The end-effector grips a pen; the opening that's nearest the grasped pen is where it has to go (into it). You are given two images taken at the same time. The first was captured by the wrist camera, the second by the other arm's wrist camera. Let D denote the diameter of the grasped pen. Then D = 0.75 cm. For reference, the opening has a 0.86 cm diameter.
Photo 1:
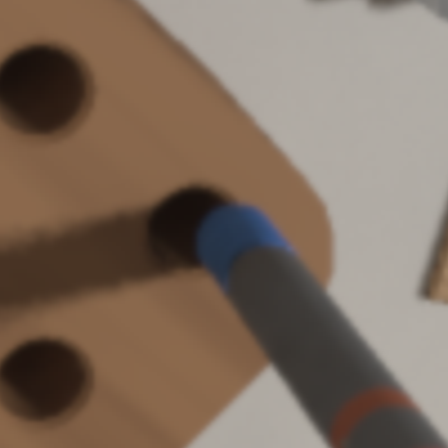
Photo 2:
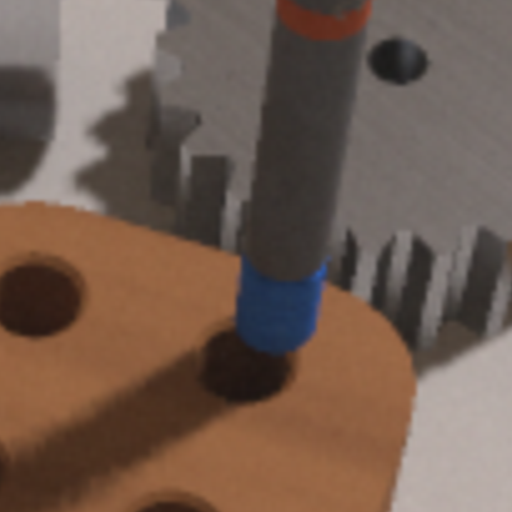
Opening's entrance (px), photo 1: (193, 231)
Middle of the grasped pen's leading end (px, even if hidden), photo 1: (232, 236)
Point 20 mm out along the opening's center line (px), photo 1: (248, 310)
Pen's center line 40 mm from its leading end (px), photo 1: (363, 414)
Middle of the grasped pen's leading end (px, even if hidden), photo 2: (274, 326)
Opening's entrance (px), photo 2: (244, 360)
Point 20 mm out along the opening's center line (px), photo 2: (262, 226)
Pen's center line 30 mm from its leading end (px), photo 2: (306, 113)
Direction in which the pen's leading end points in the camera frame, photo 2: [0.00, 0.52, 0.85]
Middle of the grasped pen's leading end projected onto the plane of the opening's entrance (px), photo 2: (271, 346)
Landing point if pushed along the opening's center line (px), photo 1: (224, 225)
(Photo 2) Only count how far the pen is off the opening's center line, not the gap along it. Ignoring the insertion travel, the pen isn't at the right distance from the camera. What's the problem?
It's too far from the camera.
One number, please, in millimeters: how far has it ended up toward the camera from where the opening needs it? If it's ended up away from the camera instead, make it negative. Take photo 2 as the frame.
-2.0 mm
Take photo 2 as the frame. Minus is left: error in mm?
2.3 mm
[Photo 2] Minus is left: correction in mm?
-2.3 mm
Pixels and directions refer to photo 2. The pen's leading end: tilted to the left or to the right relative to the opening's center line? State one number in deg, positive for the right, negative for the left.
0
